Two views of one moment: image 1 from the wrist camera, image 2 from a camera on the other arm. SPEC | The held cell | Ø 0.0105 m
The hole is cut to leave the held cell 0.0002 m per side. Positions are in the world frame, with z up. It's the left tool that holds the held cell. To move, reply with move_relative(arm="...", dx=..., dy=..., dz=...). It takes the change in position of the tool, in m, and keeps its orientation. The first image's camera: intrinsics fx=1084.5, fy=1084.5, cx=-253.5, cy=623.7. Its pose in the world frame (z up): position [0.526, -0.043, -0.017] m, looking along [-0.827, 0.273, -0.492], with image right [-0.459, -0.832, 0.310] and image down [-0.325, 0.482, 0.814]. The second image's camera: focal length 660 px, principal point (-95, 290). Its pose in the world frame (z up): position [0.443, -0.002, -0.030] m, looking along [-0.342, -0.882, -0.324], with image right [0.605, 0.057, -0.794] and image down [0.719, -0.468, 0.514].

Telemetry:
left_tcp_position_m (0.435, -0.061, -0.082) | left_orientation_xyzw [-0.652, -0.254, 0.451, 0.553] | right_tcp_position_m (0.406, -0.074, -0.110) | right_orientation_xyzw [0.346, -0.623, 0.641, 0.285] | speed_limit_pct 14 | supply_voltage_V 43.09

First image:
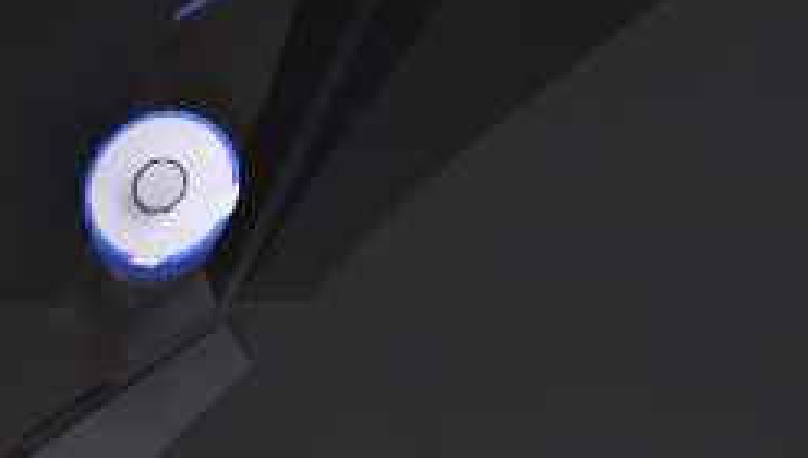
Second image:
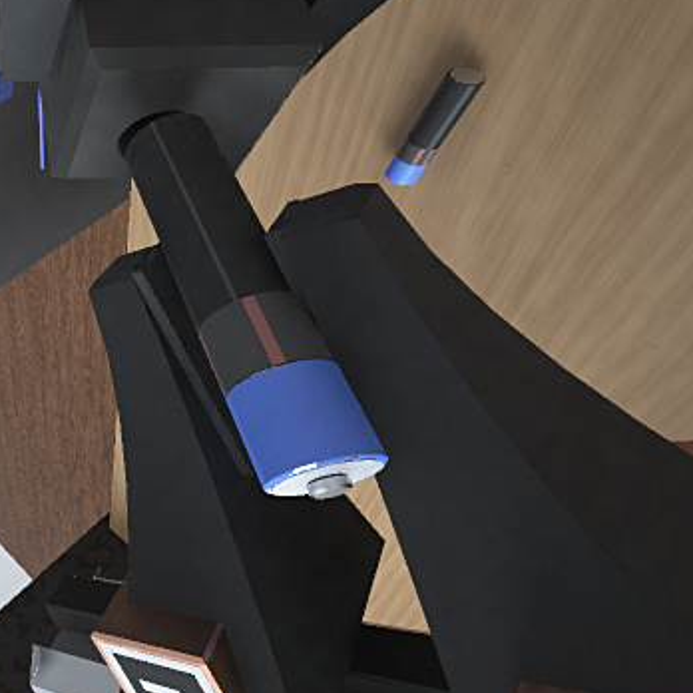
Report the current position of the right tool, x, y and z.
(0.406, -0.074, -0.110)

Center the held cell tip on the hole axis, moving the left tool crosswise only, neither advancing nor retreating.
move_relative(arm="left", dx=0.002, dy=-0.006, dz=-0.002)

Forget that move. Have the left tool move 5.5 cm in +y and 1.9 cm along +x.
move_relative(arm="left", dx=0.019, dy=0.055, dz=0.000)
